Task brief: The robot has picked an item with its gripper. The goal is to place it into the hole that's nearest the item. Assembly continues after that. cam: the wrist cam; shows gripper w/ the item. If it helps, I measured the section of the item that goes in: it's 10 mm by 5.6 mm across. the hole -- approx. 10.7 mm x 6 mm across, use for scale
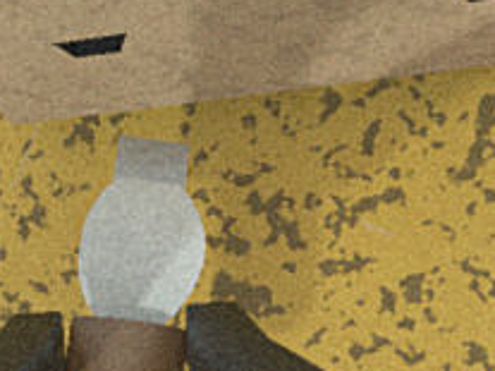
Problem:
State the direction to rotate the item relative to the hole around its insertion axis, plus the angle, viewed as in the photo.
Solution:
counterclockwise, 14.3°
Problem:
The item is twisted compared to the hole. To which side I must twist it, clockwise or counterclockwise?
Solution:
Counterclockwise
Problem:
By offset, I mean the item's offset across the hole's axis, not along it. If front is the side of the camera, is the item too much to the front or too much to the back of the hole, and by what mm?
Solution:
Too much to the back, 4 mm.
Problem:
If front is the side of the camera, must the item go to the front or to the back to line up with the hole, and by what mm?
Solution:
To the front, 4 mm.
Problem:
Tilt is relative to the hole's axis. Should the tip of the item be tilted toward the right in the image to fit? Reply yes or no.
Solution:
no
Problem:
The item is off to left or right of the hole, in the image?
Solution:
Right
